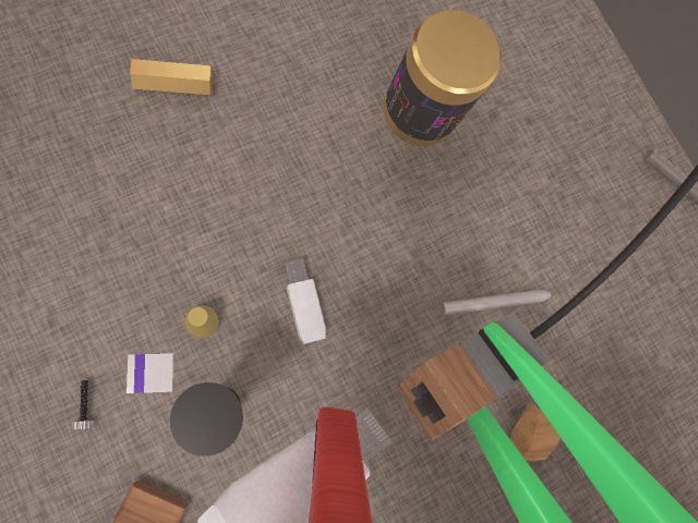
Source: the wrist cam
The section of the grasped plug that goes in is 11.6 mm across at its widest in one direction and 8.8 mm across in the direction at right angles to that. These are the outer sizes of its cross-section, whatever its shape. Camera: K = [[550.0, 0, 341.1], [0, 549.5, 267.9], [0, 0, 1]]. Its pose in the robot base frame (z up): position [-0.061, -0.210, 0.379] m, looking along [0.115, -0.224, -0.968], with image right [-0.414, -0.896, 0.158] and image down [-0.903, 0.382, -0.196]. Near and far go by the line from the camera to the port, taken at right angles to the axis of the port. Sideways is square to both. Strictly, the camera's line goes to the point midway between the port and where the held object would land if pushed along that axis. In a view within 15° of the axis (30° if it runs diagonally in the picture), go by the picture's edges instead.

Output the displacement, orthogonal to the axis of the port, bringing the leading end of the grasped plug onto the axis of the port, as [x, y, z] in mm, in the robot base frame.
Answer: [-1.7, 0.1, -0.2]
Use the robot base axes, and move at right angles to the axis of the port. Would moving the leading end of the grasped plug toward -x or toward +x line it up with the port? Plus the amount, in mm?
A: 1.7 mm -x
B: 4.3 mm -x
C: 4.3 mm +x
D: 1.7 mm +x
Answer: A
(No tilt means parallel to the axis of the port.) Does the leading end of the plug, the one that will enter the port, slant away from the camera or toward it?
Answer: away
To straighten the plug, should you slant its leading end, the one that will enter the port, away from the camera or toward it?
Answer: toward
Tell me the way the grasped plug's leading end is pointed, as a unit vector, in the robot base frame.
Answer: [0.02, -0.82, -0.57]
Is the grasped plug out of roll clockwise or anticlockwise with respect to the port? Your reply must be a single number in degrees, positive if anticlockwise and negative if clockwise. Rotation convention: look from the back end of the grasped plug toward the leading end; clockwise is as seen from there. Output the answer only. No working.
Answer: +1.9
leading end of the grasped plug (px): [374, 429]
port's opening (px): [427, 402]
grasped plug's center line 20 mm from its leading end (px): [327, 464]
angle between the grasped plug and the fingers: 40.2°
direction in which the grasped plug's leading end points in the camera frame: [0.63, -0.22, 0.74]
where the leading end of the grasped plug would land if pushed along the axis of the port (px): [425, 397]
